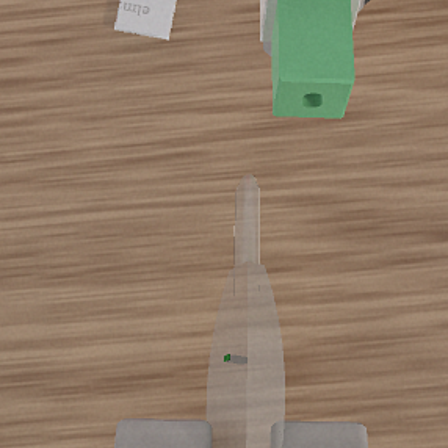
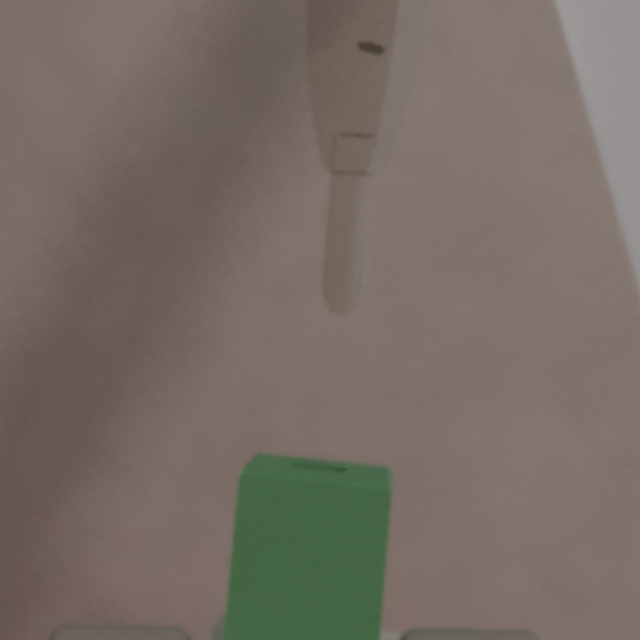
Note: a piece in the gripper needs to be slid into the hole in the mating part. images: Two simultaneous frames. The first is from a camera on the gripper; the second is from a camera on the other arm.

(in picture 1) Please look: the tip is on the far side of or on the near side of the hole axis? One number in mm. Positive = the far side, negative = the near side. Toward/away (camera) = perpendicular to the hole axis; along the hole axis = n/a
-1.0
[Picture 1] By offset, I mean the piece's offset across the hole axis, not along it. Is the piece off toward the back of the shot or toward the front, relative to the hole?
Toward the front
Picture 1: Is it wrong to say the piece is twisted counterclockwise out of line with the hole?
Yes
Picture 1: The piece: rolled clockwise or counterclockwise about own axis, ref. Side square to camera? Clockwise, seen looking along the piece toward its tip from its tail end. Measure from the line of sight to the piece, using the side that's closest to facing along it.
Clockwise
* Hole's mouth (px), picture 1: (312, 100)
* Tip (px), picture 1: (247, 177)
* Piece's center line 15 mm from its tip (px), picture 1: (246, 304)
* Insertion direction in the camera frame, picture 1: [0.02, -0.85, 0.52]
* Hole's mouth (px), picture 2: (319, 467)
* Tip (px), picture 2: (340, 313)
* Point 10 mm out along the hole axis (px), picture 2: (331, 324)
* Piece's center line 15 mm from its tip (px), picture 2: (357, 120)
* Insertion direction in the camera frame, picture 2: [-0.09, 0.98, -0.16]
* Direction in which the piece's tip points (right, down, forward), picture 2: [-0.09, 0.98, -0.17]
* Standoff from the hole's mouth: 10.5 mm
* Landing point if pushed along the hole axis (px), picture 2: (328, 453)
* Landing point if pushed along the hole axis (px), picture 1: (248, 97)
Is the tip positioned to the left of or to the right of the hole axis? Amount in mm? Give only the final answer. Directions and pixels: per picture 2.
0.6 mm right
